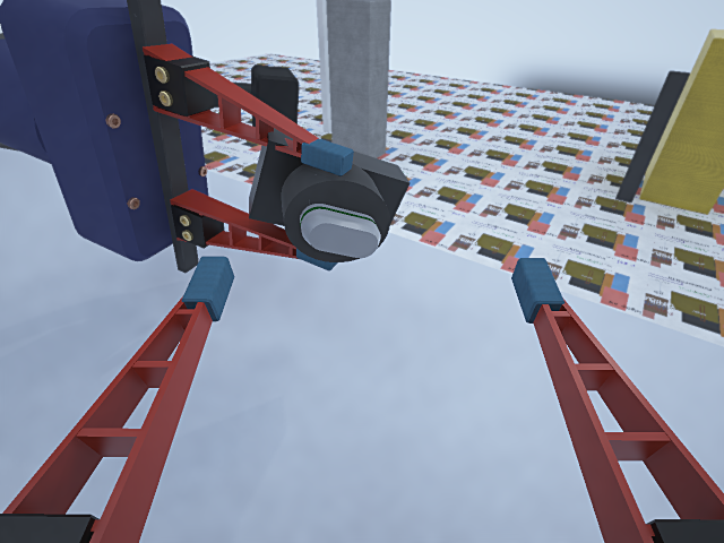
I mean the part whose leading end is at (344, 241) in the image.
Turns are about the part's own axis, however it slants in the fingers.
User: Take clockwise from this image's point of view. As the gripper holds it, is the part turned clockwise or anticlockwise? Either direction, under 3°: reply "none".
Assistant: Clockwise

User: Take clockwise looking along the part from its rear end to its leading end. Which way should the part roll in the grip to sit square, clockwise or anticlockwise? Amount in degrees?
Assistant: 14° clockwise
